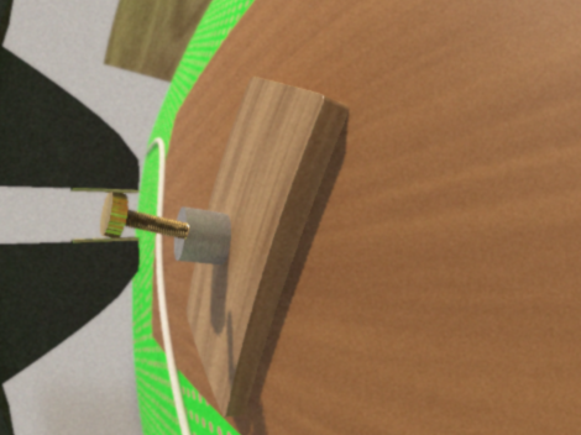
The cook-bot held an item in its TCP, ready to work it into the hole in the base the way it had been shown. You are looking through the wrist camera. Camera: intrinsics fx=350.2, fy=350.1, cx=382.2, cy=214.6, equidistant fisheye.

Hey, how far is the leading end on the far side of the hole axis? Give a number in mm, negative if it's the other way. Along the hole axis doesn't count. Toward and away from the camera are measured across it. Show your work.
Leading end at (185, 231), hole at (179, 233)
Gap along the axis ≈ 0.7 mm
Pushed straight in, it lands at (187, 231)
Its miss has a component of 7.9 px closer to the camera
Scale that way ≈ 0.65 px/mm
Offset = 7.9 / 0.65 = 12.2 mm
Final answer: -12.2
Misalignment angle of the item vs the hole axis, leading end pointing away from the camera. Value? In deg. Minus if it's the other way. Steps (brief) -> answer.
If it were straight, the item would be seen about 78° from end-on
It's seen about 64° from end-on
Its rear end leans 78 - 64 = 14° closer to the camera, so its leading end points farther from the camera
Final answer: 14
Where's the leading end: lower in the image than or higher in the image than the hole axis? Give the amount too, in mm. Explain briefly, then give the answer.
Leading end at (185, 231), hole at (179, 233)
Gap along the axis ≈ 0.7 mm
Pushed straight in, it lands at (187, 231)
Its miss has a component of 3.2 px up in the image
Scale that way ≈ 3.23 px/mm
Offset = 3.2 / 3.23 = 1.0 mm
Final answer: higher, 1.0 mm
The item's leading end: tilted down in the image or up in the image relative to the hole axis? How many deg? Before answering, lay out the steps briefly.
Leading end at (185, 231)
20 mm back along its center line: (124, 217)
If it were straight, that would be at (120, 221)
The difference has a component of 4.7 px up in the image
At about 3.72 px/mm, that's 4.7 / 3.72 = 1.3 mm
Its rear end leans asin(1.3 / 20) = 4° that way, so its leading end points down in the image
Final answer: down, 4 degrees
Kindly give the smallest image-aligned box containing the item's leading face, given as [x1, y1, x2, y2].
[181, 223, 189, 239]
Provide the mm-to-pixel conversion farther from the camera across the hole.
0.6
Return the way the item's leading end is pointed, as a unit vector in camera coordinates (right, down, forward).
[0.51, 0.21, 0.83]
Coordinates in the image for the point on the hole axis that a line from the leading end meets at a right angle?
(177, 233)
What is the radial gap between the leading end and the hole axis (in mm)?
12.3 mm
